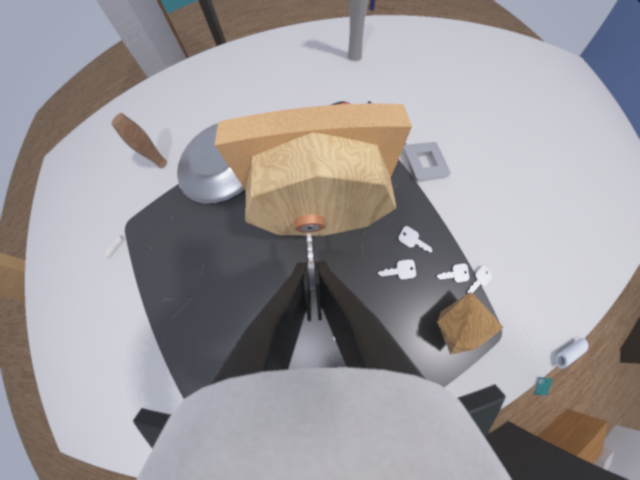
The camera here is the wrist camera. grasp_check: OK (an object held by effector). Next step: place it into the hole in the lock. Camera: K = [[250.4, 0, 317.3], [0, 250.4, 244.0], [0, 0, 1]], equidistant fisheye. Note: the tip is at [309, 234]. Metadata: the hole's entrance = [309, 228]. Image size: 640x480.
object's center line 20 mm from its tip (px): [311, 263]
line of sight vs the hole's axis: 72°
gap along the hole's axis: 0.0047 m
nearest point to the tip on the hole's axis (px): [310, 234]
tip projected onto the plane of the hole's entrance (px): [308, 227]
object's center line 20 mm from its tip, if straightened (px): [311, 263]
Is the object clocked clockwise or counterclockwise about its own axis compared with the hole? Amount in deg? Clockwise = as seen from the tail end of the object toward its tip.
Hard to tell from this view: probably between 14° clockwise and 34° counterclockwise. A closer look or another angle would help.
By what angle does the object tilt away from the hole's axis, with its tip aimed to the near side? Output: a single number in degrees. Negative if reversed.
-1
